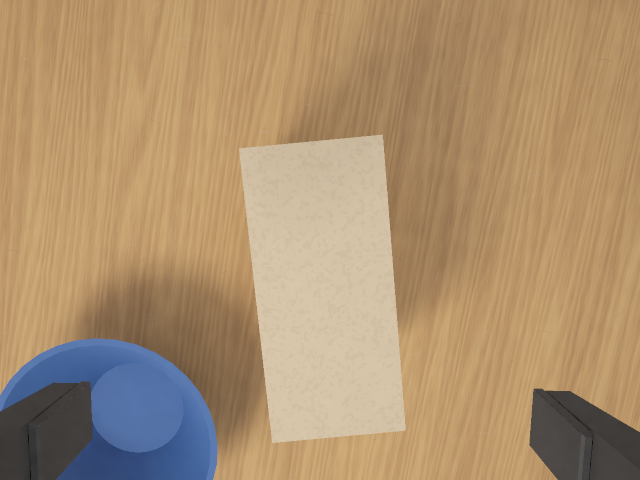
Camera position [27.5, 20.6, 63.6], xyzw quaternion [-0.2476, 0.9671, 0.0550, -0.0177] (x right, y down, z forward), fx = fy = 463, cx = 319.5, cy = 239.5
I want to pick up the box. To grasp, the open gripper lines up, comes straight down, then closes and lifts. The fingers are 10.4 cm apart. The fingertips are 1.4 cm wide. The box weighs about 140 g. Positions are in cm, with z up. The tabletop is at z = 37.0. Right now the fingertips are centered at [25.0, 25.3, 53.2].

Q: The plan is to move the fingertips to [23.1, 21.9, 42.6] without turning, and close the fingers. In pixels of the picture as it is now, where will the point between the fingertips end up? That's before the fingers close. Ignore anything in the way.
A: [386, 257]

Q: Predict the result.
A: A finger hits the box on the way in.

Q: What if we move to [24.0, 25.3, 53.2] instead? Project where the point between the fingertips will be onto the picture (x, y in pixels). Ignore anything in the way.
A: [347, 431]

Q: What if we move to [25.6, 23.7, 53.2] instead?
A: [320, 342]

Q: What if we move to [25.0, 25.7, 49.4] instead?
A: [307, 366]

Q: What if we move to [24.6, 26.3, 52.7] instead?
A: [308, 442]
